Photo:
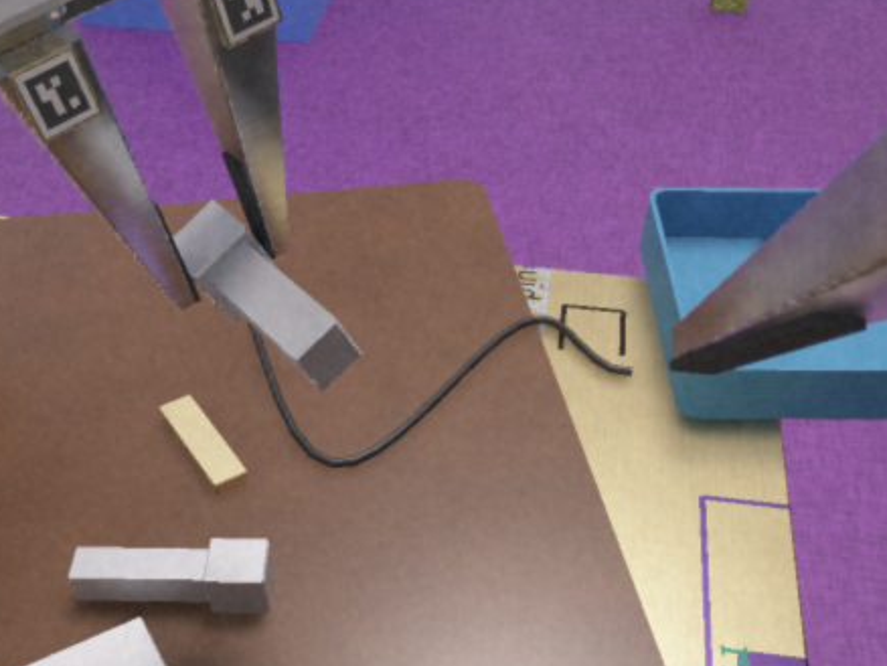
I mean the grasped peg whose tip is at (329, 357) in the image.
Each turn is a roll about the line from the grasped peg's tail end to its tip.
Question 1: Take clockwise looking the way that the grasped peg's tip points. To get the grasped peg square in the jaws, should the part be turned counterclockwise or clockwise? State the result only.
counterclockwise
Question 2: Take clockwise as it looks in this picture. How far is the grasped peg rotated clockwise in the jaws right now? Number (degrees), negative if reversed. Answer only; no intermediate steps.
-16
